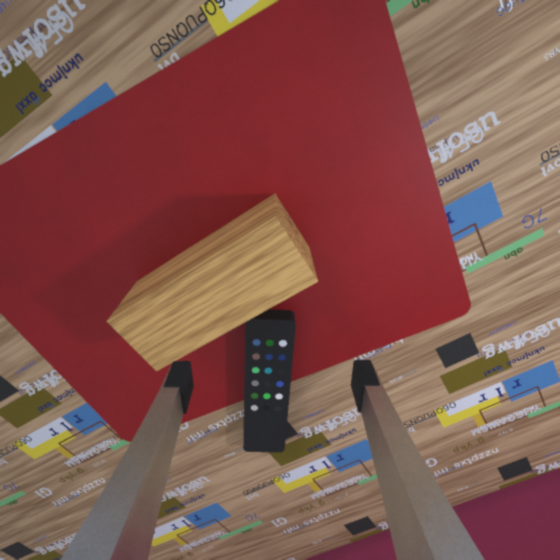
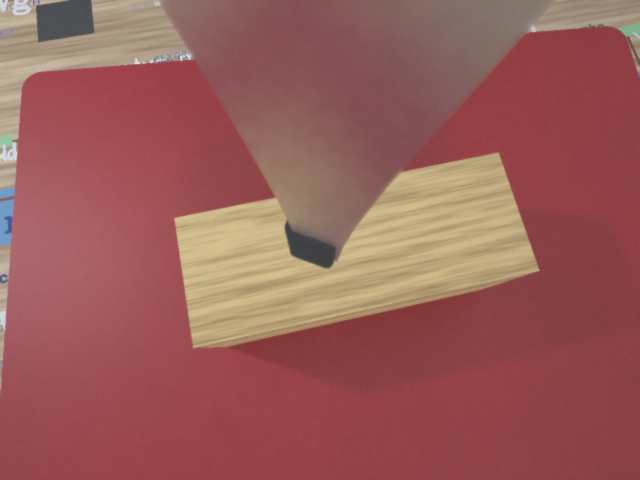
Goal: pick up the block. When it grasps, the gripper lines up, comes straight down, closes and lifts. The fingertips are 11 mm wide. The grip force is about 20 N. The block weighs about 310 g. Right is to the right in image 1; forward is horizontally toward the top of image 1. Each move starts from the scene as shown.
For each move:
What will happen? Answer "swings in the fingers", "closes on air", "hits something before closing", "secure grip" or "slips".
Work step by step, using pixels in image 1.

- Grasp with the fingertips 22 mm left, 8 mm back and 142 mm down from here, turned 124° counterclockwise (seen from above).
Open fingertips: (217, 224) and (267, 289)
Their height above the table: 29 mm
Way in: clear.
The fingers overlap it by 37 mm from their tips.
Width at the pads: 54 mm
Once gripped, the pads press on it head-on.
Weight: about 310 g
Center of mass: (216, 281), 28 mm horizontally from the middle of where it's gripped
The pads can hold that.
Answer: secure grip

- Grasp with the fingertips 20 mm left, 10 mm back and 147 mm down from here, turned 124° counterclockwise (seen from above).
Open fingertips: (221, 226) and (270, 290)
Their height above the table: 24 mm
Way in: clear.
The fingers overlap it by 42 mm from their tips.
Width at the pads: 54 mm
Once gripped, the pads press on it head-on.
Weight: about 310 g
Center of mass: (216, 281), 28 mm horizontally from the middle of where it's gripped
The pads can hold that.
Answer: secure grip

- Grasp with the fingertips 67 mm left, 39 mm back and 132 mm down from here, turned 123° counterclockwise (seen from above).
Open fingertips: (160, 268) and (213, 329)
Their height above the table: 38 mm
Way in: clear.
The fingers overlap it by 27 mm from their tips.
Width at the pads: 54 mm
Once gripped, the pads press on it head-on.
Weight: about 310 g
Center of mass: (216, 281), 26 mm horizontally from the middle of where it's gripped
The pads can hold that.
Answer: secure grip

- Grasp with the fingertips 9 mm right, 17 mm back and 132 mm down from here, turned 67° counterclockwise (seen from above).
Open fingertips: (268, 308) and (303, 236)
Their height above the table: 38 mm
Way in: clear.
The fingers overlap it by 27 mm from their tips.
They meet a corner or a slope.
That's too steep for friction to hold.
Answer: slips

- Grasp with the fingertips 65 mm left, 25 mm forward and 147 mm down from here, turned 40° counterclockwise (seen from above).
Open fingertips: (155, 242) and (217, 187)
Their height above the table: 24 mm
Way in: clear.
Between the pads: nothing. They close 17 mm to the side of it.
Answer: closes on air
